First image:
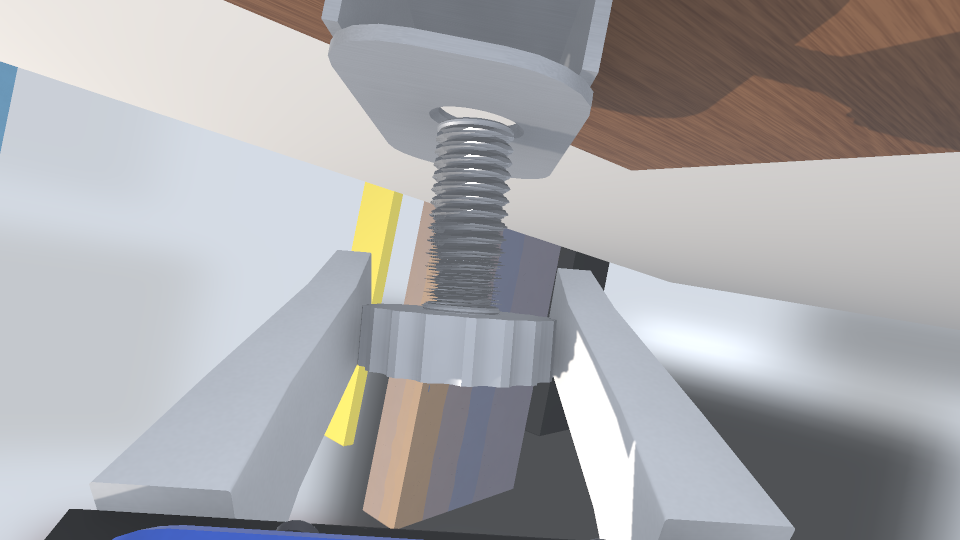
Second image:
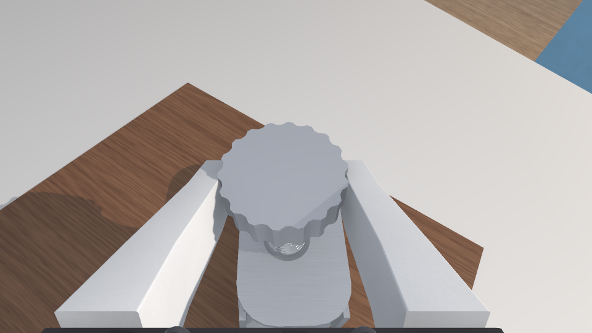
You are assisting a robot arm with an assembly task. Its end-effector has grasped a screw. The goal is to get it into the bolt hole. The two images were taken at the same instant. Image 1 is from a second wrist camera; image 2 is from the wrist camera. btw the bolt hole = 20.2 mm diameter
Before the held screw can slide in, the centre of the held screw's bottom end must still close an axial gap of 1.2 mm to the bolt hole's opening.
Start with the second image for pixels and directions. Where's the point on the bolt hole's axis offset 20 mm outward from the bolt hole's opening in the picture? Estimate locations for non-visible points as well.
[290, 219]

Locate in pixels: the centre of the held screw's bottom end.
[286, 237]

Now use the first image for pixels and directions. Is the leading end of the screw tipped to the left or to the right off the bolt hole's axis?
Left

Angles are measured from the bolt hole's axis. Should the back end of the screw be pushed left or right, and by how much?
Left, 7°

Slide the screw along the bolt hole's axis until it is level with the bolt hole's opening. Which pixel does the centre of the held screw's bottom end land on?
[476, 124]

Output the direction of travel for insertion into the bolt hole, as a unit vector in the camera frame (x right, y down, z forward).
[0.19, -0.98, 0.01]

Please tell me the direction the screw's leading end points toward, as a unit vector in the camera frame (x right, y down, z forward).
[0.08, -1.00, 0.03]

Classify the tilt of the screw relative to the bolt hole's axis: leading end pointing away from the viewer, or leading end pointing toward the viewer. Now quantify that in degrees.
2° away

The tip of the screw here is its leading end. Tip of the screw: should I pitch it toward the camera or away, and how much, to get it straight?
Toward, 2°

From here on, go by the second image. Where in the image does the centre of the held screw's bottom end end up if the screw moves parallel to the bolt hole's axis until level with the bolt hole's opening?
[286, 238]

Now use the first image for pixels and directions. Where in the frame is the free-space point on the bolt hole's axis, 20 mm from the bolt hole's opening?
[461, 202]

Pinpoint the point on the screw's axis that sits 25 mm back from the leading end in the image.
[467, 228]

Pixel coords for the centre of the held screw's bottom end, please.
[475, 129]

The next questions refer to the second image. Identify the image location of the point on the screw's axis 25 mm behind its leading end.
[285, 214]

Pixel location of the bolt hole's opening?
[286, 238]

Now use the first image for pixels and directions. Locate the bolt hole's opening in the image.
[476, 124]

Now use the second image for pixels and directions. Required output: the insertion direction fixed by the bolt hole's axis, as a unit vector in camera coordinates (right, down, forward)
[-0.11, 0.61, 0.79]

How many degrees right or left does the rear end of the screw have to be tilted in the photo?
6° right.
